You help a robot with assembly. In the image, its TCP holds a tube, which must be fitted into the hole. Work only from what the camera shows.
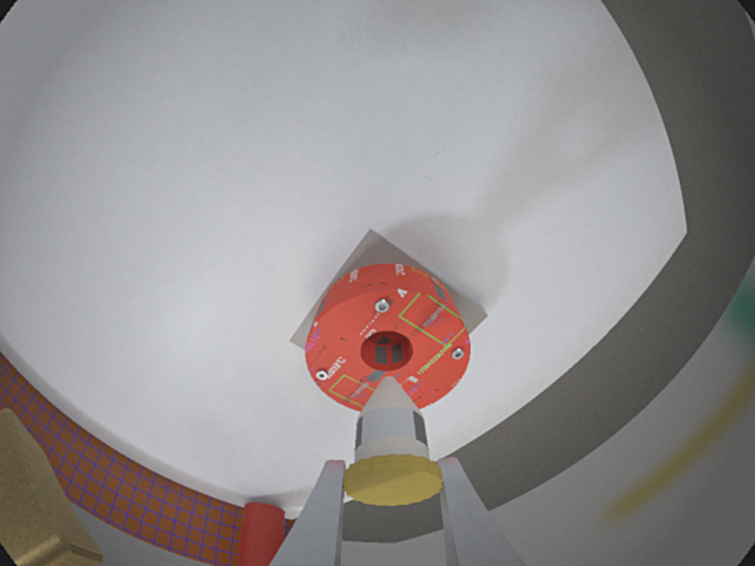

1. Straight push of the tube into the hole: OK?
Yes. It's lined up and straight, so push it straight in.
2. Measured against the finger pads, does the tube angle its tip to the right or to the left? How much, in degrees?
0°
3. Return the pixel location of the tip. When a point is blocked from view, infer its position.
(388, 381)
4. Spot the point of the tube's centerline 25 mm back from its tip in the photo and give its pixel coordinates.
(390, 425)
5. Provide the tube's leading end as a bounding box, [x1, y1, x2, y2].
[381, 376, 395, 386]
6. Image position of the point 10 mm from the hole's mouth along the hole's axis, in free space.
(387, 365)
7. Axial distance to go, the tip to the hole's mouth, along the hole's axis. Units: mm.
21.0 mm
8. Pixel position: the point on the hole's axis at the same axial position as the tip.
(387, 381)
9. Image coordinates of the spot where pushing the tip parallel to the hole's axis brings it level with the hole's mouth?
(387, 352)
